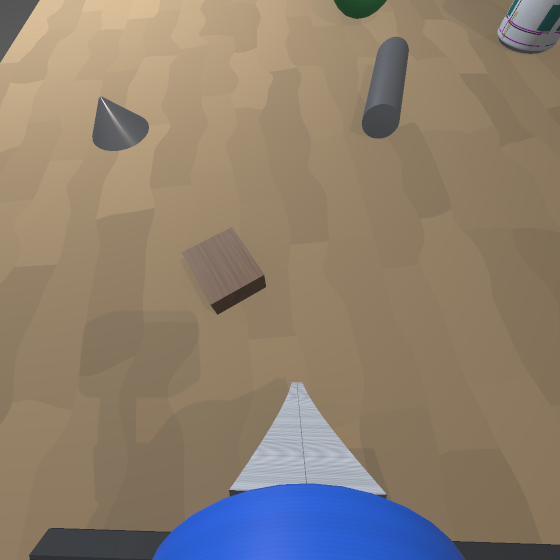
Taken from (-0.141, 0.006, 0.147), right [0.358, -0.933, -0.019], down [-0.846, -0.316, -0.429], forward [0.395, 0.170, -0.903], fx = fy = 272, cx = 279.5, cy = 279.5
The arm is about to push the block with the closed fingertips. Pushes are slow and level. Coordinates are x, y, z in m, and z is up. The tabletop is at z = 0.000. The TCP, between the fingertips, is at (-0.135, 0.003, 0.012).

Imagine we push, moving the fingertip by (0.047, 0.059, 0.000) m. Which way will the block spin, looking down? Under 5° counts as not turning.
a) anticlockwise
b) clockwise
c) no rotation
c

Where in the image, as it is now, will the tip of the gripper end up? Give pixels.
(225, 271)

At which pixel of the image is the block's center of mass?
(224, 270)

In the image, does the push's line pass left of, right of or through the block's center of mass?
Through it

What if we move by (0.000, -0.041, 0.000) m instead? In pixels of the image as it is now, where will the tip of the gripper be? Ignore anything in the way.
(386, 434)

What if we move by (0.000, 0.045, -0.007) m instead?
(212, 363)

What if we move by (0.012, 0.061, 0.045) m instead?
(153, 292)

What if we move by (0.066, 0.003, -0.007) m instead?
(329, 279)

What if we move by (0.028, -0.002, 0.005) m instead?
(319, 339)

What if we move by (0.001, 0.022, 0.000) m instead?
(253, 377)
